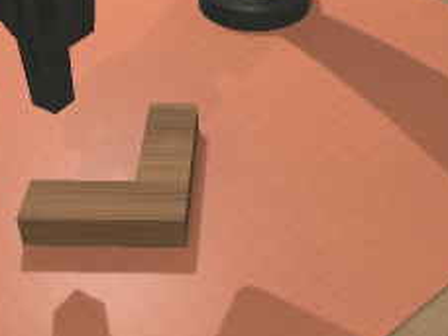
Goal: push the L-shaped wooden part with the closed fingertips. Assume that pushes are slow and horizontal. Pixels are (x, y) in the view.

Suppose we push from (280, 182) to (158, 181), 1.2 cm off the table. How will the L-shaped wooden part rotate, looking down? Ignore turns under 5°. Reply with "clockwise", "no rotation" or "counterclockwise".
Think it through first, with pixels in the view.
In the view, it goes mostly left.
The center of mass is at (136, 184).
The push's line passes through the center of mass.
Pushing left, through the center of mass, slides it with almost no turn.
Answer: no rotation
